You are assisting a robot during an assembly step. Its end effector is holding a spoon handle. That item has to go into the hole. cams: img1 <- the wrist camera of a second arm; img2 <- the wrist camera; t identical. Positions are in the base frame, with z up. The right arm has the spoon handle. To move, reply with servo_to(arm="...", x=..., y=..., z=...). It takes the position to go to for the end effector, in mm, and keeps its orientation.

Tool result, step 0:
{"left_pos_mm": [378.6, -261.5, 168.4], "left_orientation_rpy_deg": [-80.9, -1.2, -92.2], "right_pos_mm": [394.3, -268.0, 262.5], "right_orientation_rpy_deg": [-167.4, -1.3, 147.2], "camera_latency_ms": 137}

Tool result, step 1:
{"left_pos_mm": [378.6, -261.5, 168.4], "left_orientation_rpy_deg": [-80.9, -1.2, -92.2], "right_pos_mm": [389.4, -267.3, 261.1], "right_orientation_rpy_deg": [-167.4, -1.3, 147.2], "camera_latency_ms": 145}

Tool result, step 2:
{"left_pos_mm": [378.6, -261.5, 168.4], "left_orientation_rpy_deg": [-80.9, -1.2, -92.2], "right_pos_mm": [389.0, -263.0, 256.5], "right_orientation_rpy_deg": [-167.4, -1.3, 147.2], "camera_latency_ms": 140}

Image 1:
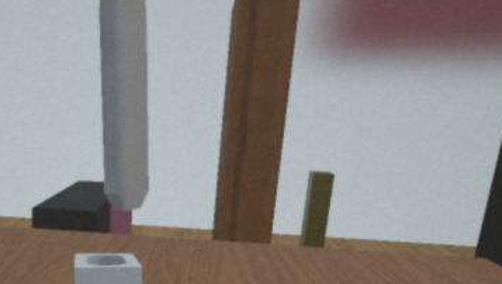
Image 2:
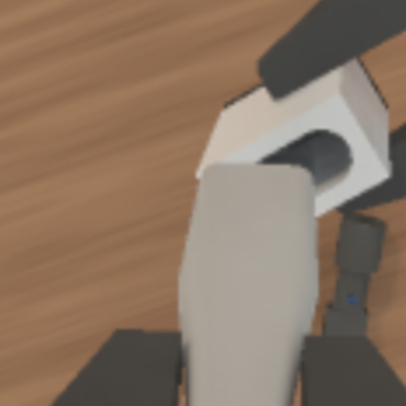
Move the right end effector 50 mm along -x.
servo_to(arm="right", x=339.0, y=-263.0, z=256.5)
